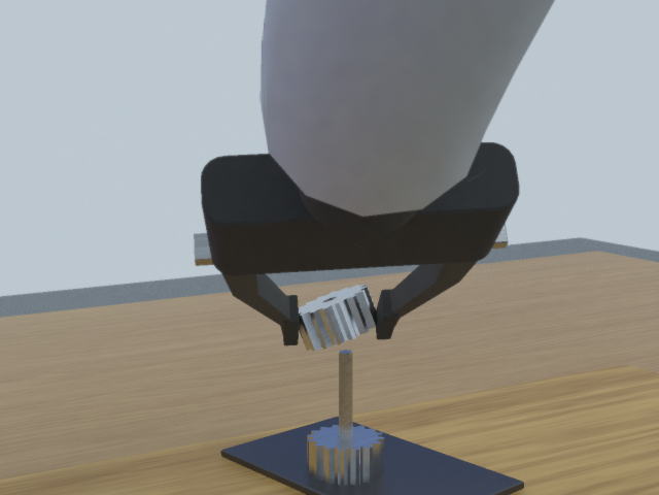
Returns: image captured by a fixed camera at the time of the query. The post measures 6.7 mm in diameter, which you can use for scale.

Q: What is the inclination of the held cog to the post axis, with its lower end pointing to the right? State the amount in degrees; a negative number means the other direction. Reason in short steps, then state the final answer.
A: Lower end at (342, 334)
10 mm back along its center line: (335, 314)
If it were straight, that would be at (342, 313)
The difference has a component of 7.6 px to the left
At about 2.17 px/mm, that's 7.6 / 2.17 = 3.5 mm
Its top leans asin(3.5 / 10) = 20° that way, so its lower end points to the right
So: 20

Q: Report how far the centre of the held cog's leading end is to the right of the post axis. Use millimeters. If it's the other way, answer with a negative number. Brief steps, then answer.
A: Lower end at (342, 334), post at (345, 351)
Gap along the axis ≈ 9.9 mm
Pushed straight on, it lands at (342, 355)
Its miss has a component of 2.8 px to the left
Scale that way ≈ 2.14 px/mm
Offset = 2.8 / 2.14 = 1.3 mm
So: -1.3

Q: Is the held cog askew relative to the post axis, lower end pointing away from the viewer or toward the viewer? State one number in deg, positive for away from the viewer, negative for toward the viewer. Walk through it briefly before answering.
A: Lower end at (342, 334)
10 mm back along its center line: (335, 314)
If it were straight, that would be at (342, 313)
The difference has a component of 0.1 px away from the viewer
At about 0.48 px/mm, that's 0.1 / 0.48 = 0.2 mm
Its top leans asin(0.2 / 10) = 1° that way, so its lower end points toward the viewer
So: -1

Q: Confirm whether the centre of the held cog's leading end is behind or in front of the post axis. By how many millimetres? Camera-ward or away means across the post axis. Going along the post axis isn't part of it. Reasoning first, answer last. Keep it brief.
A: Lower end at (342, 334), post at (345, 351)
Gap along the axis ≈ 9.9 mm
Pushed straight on, it lands at (342, 355)
Its miss has a component of 4.1 px toward the viewer
Scale that way ≈ 0.55 px/mm
Offset = 4.1 / 0.55 = 7.5 mm
So: 7.5 mm in front

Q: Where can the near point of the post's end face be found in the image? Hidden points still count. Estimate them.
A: (345, 352)

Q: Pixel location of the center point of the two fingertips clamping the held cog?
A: (336, 329)

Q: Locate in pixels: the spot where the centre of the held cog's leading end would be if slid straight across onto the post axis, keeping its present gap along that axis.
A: (345, 330)
